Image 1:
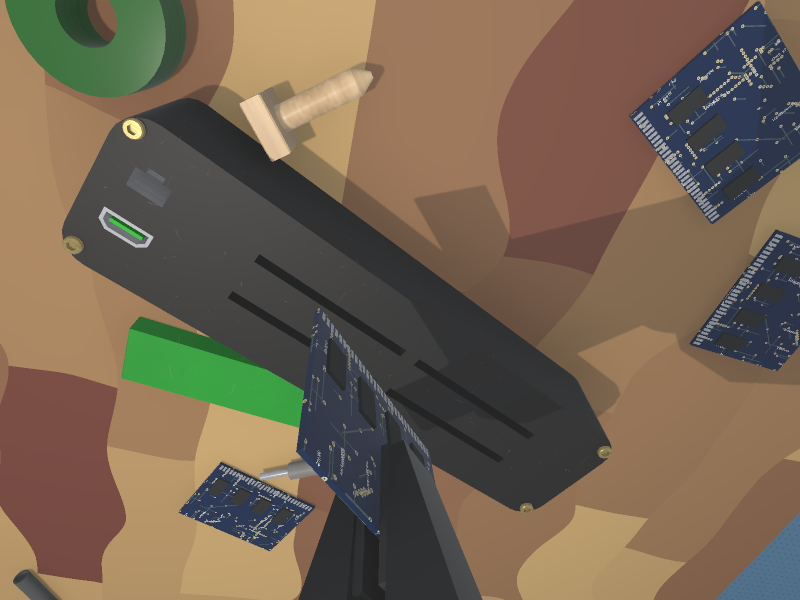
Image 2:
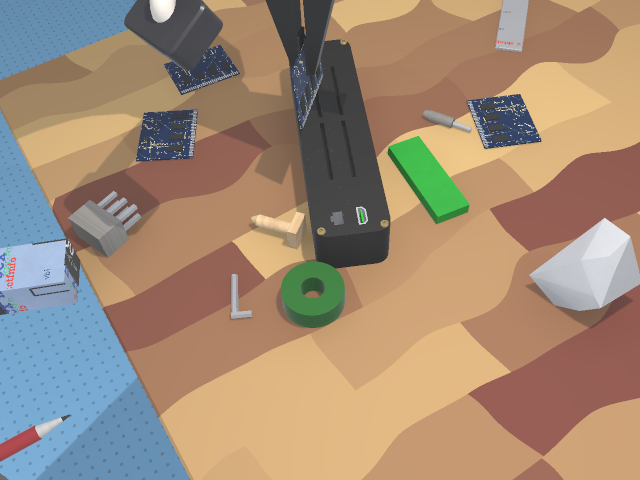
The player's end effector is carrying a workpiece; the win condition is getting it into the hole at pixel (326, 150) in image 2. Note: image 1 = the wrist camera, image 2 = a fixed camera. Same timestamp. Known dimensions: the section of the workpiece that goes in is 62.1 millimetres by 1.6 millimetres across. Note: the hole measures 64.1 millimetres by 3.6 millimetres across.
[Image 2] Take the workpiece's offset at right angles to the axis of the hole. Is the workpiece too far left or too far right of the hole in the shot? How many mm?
Left, 8.7 mm

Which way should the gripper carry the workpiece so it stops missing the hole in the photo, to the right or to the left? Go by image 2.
It should carry it to the right.

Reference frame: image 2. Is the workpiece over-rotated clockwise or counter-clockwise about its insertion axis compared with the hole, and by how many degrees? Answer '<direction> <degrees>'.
clockwise 22

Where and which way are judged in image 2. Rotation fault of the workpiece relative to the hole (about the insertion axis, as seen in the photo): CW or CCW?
CW

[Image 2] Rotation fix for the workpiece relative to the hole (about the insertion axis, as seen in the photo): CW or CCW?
CCW

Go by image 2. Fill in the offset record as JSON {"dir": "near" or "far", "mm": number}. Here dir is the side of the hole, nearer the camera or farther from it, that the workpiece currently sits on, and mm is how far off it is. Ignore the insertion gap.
{"dir": "far", "mm": 14.2}

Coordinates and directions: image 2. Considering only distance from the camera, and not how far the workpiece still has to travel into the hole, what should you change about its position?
Move it closer to the camera

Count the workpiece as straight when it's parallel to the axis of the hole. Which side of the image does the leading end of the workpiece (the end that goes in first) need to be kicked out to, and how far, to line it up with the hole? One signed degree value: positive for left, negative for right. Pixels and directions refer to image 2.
4°
